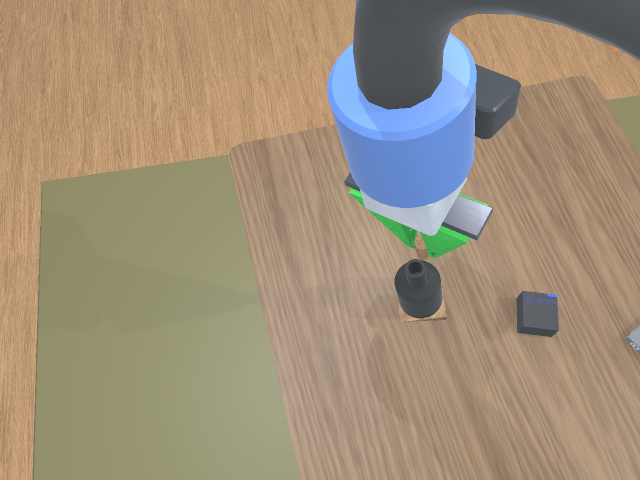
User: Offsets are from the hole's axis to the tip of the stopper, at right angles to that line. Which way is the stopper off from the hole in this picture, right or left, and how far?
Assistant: Right, 8.7 mm

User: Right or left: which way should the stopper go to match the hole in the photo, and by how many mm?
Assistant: Left, 8.7 mm

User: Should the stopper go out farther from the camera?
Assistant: Yes

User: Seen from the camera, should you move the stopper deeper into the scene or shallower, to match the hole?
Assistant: Deeper
